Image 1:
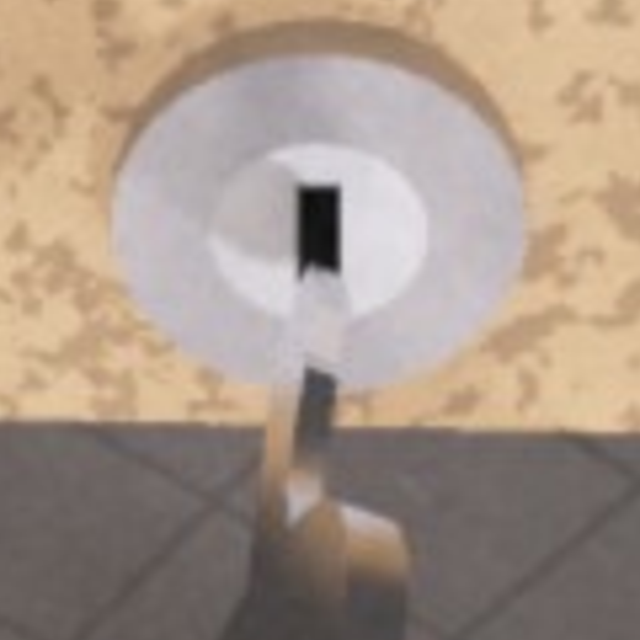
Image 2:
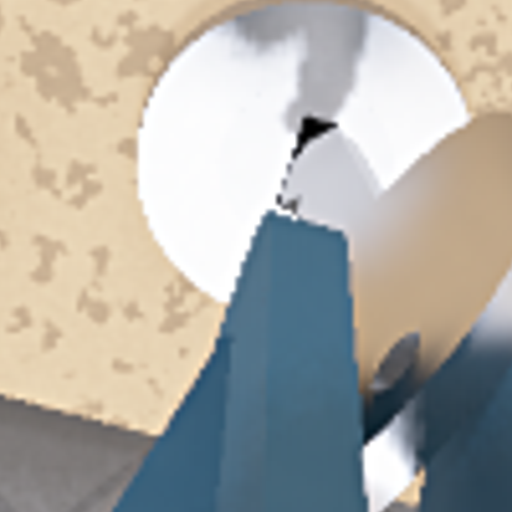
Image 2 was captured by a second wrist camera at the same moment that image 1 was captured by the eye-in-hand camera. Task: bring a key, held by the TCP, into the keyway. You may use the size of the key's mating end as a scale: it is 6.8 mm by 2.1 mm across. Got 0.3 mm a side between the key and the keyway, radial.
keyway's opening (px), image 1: (318, 235)
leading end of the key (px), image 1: (319, 282)
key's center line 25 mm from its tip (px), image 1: (281, 613)
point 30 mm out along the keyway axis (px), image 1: (307, 602)
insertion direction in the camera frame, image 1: [0.03, -0.77, 0.64]
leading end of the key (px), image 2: (311, 161)
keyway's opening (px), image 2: (306, 165)
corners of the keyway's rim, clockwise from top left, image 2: (304, 114), (339, 124), (308, 216), (273, 206)
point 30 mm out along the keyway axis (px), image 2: (327, 324)
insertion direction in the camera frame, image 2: [-0.06, -0.40, 0.92]
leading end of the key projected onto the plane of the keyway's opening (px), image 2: (309, 149)
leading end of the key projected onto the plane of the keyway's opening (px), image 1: (320, 252)
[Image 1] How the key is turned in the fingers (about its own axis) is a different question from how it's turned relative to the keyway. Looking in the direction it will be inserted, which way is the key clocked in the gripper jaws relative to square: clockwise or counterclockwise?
Clockwise
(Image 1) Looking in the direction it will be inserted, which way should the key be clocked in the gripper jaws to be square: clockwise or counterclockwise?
Counterclockwise
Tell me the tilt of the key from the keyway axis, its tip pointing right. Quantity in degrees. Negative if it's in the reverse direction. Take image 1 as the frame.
3
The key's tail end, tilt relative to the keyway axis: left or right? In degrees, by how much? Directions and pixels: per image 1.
left, 3°
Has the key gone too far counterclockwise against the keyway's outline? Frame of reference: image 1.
No
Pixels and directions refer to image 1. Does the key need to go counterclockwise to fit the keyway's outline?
Yes
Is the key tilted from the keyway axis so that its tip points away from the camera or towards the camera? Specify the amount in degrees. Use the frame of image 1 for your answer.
towards, 5°
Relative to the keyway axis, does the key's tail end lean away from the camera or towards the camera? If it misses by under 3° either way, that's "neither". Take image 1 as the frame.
away
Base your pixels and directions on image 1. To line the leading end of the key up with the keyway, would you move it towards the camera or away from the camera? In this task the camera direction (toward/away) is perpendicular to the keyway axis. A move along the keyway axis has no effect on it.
towards
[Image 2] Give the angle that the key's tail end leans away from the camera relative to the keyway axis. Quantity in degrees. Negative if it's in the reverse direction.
-3
